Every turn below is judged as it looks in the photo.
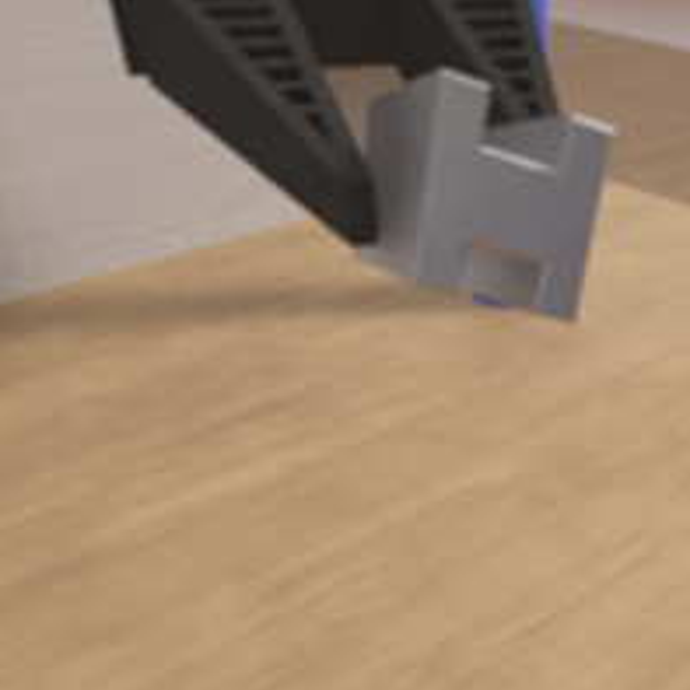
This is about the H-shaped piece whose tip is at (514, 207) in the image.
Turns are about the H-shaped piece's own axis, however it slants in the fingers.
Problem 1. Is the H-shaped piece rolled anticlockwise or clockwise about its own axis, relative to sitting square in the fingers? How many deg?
18 degrees clockwise
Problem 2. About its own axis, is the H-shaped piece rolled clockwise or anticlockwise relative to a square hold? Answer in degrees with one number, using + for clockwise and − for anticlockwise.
18
